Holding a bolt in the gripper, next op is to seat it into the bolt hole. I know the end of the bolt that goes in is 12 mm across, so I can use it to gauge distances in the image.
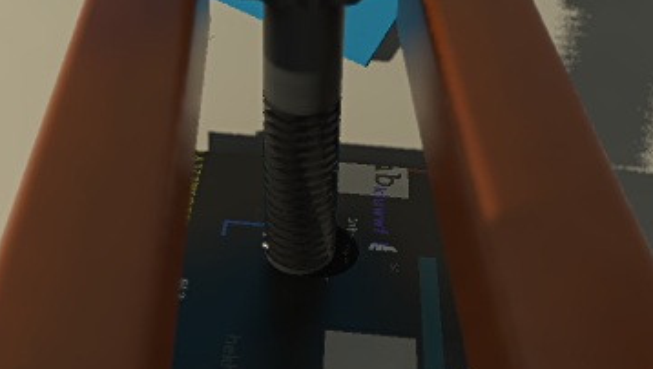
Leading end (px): [299, 249]
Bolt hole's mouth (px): [319, 247]
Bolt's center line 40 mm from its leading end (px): [303, 47]
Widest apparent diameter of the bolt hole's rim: 80 px
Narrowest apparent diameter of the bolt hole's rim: 57 px
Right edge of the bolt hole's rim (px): [359, 250]
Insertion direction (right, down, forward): [-0.03, 0.86, 0.50]
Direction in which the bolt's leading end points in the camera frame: [0.00, 0.86, 0.52]
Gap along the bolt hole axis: 2 mm
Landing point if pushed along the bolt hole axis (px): [298, 258]
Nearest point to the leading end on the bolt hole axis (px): [319, 238]
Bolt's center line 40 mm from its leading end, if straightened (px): [312, 45]
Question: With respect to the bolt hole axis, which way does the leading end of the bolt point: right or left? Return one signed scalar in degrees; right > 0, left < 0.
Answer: 1.8
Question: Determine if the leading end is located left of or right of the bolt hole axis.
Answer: Left
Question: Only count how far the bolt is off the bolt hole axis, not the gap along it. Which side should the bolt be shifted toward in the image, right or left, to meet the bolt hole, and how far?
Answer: Right, 3 mm
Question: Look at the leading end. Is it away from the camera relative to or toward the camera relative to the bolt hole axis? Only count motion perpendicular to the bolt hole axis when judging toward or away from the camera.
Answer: Toward
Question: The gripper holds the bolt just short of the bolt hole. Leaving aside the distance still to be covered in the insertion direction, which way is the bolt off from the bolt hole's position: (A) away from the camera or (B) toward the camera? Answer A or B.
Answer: B
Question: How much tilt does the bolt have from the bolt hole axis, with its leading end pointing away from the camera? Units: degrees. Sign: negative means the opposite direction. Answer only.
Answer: 1.1
